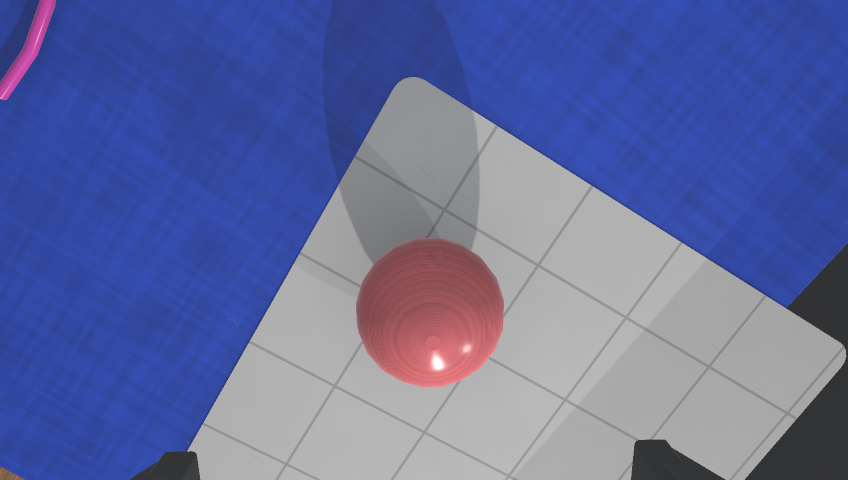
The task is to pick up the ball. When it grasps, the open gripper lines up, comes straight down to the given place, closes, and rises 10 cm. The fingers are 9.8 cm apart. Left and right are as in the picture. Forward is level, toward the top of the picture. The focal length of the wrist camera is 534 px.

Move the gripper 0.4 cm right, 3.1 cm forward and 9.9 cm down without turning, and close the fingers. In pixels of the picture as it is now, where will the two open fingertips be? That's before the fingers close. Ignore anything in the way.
(300, 237) and (549, 232)

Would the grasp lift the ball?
No
